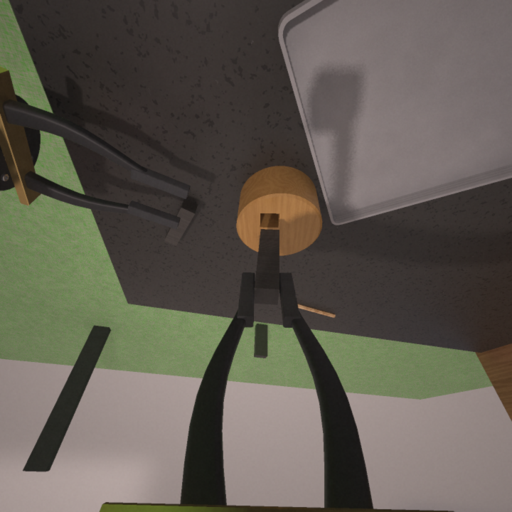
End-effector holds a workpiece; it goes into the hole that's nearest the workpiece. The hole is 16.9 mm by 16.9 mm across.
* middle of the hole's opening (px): [269, 220]
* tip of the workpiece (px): [269, 236]
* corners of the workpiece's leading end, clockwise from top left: [260, 228], [279, 229], [278, 244], [260, 243]
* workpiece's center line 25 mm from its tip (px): [268, 257]
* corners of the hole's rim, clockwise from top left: [260, 213], [279, 213], [278, 227], [260, 227]
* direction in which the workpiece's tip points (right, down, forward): [0.08, -0.66, 0.75]
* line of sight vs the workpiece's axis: 36°
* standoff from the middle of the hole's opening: 24.9 mm
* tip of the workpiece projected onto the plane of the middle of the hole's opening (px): [269, 216]
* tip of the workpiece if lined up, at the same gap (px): [269, 241]

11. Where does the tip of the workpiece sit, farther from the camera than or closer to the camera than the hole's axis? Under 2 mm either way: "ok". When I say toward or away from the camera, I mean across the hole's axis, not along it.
closer

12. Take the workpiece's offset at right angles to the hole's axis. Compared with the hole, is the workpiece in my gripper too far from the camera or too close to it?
It's too close to the camera.

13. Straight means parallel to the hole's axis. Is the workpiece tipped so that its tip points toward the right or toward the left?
Its tip points toward the right.

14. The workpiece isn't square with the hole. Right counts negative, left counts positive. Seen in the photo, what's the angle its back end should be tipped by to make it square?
-2°

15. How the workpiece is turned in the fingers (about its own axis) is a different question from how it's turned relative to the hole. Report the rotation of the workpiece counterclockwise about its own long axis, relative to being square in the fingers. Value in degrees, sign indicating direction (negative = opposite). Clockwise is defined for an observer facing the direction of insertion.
-1

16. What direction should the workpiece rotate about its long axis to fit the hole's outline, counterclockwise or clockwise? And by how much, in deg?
0°

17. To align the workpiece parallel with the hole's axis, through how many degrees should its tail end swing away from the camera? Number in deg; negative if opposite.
10
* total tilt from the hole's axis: 10°
